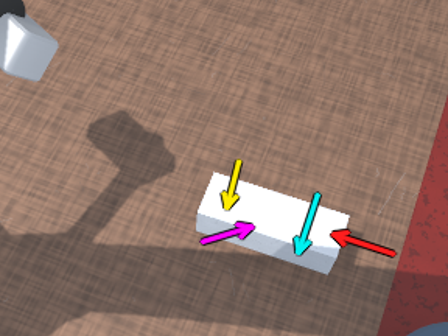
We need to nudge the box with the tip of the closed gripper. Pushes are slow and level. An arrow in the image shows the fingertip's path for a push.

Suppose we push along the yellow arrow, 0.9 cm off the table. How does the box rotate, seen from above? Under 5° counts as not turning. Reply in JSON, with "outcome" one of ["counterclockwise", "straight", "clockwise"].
{"outcome": "counterclockwise"}
